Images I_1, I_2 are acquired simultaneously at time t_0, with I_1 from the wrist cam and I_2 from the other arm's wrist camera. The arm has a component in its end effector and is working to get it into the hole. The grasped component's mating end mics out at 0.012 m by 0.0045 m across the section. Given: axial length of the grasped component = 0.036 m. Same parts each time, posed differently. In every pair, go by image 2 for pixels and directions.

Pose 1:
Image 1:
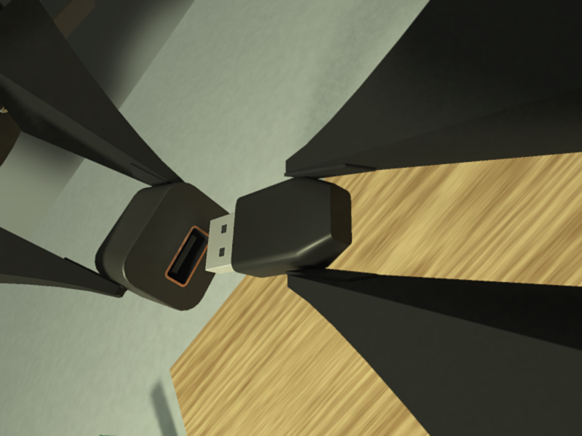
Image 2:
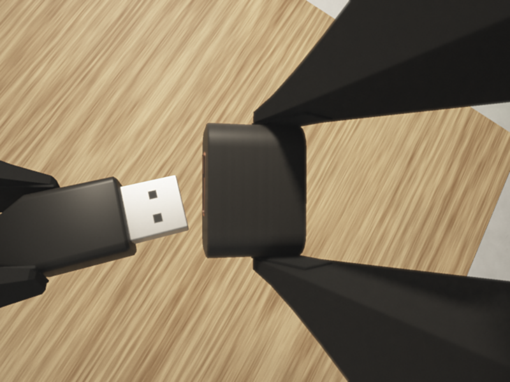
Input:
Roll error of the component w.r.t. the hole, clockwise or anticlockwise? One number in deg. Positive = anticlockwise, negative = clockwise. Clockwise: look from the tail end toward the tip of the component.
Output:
18

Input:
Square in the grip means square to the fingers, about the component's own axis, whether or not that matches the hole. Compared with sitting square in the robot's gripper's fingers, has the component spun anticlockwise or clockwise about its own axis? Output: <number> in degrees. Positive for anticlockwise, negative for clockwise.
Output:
-16

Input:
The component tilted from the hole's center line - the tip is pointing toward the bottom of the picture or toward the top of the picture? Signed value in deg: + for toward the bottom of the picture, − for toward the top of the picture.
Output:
-13
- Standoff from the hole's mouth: 4.5 mm

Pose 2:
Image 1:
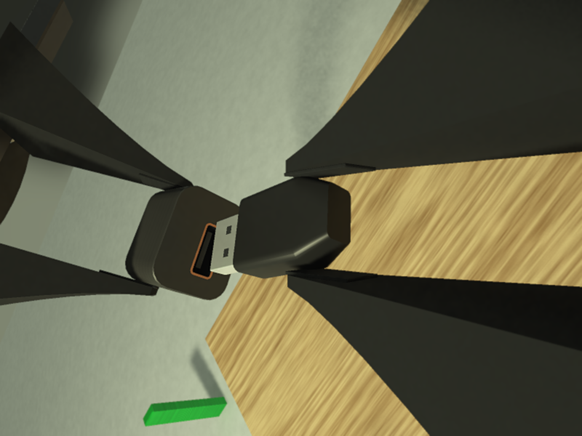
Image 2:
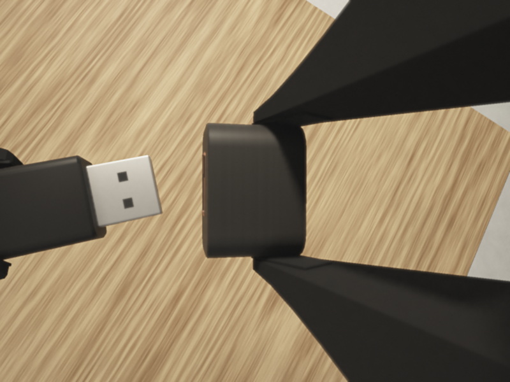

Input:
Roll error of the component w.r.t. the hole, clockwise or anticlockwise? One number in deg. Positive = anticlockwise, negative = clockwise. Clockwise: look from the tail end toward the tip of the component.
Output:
5

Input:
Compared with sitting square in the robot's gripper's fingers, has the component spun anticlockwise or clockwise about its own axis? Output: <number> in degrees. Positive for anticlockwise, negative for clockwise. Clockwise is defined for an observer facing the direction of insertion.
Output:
-18

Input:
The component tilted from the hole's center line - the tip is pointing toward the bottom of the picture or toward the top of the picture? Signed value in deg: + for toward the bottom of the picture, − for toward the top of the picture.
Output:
-12
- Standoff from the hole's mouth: 9.8 mm

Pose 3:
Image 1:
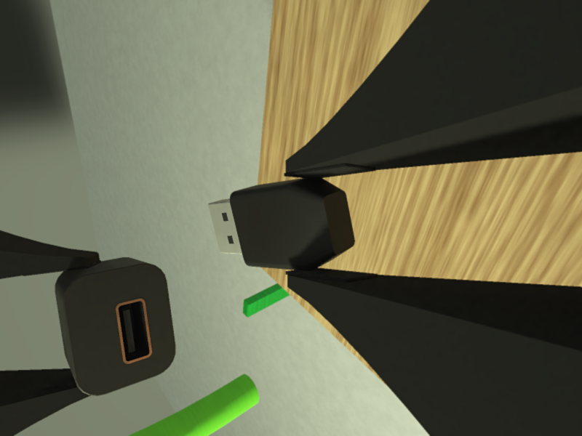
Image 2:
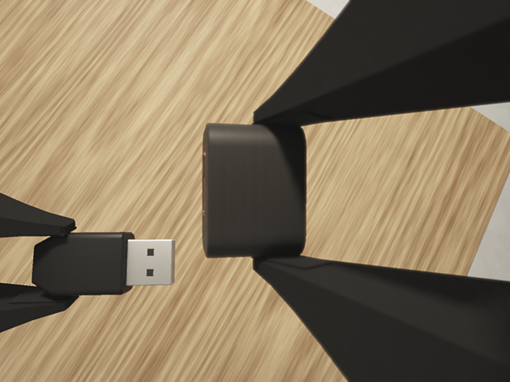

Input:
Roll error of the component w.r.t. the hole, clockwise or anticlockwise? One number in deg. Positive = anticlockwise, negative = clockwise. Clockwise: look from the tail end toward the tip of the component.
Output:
8

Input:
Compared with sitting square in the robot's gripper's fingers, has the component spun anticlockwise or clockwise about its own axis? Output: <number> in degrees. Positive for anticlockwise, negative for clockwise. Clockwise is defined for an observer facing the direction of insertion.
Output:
15
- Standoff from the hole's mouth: 7.0 mm

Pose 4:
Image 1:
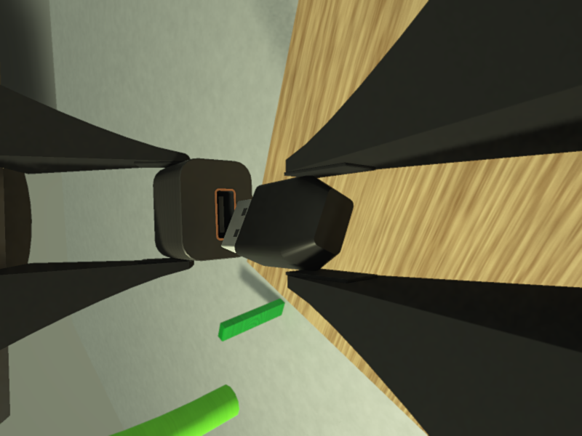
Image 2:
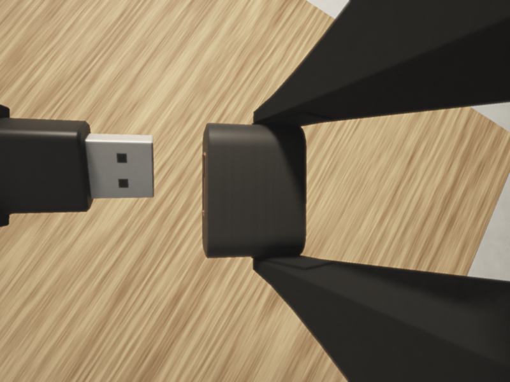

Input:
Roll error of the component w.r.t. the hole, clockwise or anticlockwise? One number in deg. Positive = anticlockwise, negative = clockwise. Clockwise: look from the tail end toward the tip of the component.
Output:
-25

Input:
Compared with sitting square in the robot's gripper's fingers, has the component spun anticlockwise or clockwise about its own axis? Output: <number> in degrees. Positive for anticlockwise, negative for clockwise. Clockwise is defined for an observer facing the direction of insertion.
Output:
-24

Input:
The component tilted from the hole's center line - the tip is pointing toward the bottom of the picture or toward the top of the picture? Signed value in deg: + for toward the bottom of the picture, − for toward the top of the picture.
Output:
-1
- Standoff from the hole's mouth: 10.3 mm

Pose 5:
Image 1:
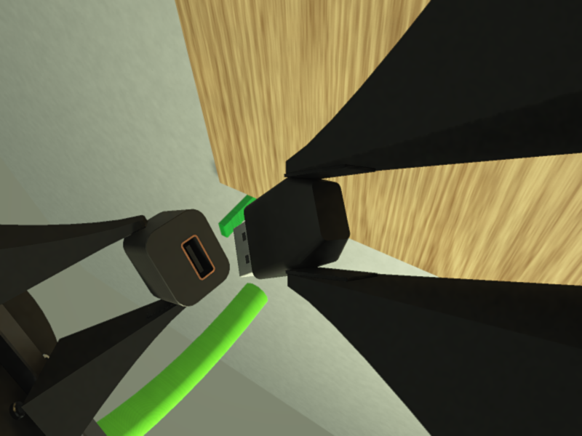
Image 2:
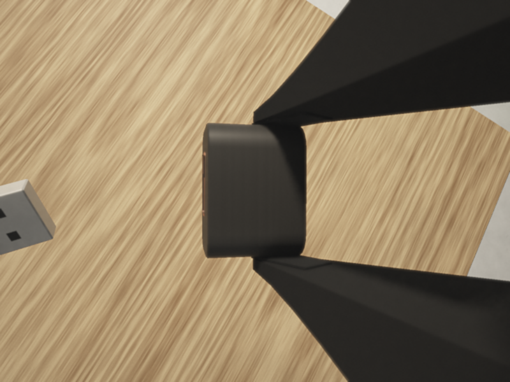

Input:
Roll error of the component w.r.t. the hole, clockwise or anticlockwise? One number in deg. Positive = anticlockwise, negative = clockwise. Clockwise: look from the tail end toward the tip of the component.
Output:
-30

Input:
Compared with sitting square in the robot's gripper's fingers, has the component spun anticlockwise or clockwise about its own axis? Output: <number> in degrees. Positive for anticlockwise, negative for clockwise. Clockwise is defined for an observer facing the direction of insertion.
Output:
1

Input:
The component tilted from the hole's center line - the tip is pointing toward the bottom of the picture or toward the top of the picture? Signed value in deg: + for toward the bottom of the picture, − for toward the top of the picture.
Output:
-17
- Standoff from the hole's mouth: 31.3 mm
